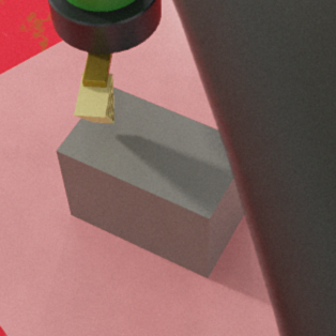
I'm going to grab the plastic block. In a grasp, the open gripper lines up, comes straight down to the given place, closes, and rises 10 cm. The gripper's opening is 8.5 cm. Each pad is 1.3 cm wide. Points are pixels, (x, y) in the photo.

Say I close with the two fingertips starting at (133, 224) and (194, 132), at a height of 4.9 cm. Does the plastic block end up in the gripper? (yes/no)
yes
